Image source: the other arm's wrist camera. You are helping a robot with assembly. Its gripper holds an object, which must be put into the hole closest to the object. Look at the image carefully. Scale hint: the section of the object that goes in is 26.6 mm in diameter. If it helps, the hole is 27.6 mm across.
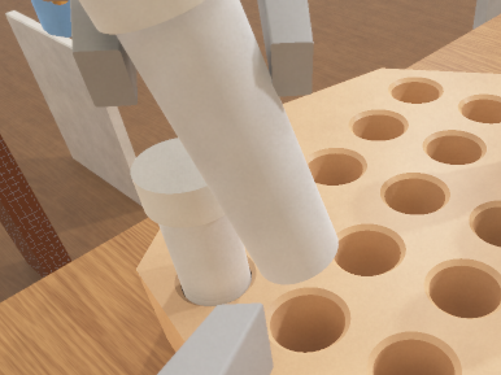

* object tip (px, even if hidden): (299, 254)
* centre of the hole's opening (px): (307, 318)
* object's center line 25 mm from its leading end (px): (268, 193)
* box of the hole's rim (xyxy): [269, 291, 345, 348]
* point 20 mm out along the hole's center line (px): (302, 279)
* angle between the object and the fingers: 74 degrees
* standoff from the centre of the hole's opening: 32.4 mm
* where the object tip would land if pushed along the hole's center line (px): (307, 320)

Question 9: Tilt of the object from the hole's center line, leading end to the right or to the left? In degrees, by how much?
15 degrees right

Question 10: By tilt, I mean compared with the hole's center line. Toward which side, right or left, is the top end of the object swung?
left

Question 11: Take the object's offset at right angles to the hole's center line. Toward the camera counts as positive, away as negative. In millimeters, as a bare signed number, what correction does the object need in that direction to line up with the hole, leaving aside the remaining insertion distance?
-1.0

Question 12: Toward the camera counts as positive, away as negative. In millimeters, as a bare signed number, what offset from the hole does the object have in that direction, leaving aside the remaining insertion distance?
1.0
